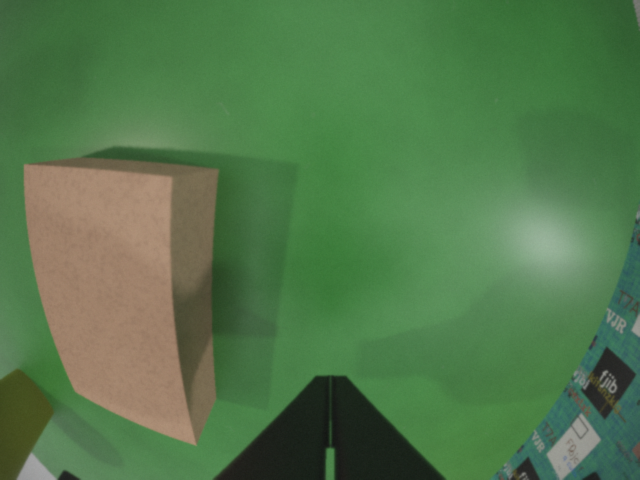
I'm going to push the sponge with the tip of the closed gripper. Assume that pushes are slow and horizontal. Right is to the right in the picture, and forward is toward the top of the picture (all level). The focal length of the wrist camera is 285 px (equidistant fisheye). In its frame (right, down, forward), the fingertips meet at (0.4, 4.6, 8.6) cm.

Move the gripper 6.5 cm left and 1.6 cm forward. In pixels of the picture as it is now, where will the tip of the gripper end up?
(144, 325)

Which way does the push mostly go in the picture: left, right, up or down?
left

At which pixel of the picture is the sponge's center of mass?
(119, 307)

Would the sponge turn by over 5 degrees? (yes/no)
no
